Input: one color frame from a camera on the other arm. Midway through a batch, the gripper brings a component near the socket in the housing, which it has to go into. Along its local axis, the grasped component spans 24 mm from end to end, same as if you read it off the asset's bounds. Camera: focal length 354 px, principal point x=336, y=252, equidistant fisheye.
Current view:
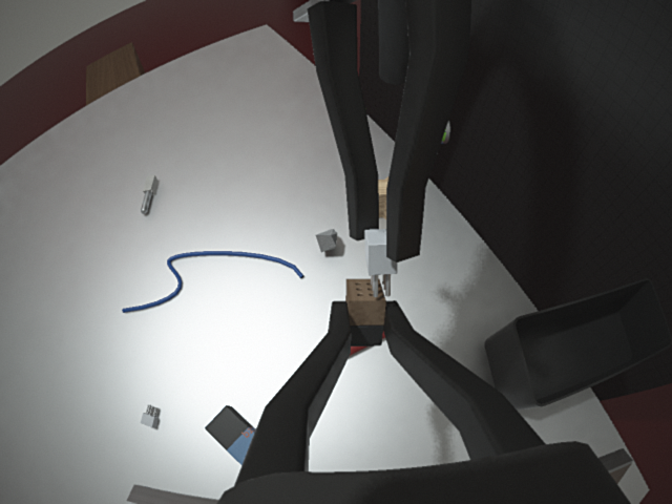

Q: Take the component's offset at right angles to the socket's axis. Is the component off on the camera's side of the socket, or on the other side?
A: the camera's side

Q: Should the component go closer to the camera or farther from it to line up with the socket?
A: Farther

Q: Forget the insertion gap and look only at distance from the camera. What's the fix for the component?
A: Move it away from the camera.

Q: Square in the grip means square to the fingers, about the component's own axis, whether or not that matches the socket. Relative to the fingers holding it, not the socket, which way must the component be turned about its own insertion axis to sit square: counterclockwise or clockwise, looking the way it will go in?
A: Counterclockwise

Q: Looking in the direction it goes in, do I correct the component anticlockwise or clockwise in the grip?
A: anticlockwise

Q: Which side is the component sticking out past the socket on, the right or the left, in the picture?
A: right

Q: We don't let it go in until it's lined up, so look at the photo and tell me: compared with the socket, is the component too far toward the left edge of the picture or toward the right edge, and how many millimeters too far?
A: Toward the right edge, 7 mm

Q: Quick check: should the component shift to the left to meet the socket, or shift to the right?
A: It should shift to the left.

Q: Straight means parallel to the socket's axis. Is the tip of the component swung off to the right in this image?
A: Yes.
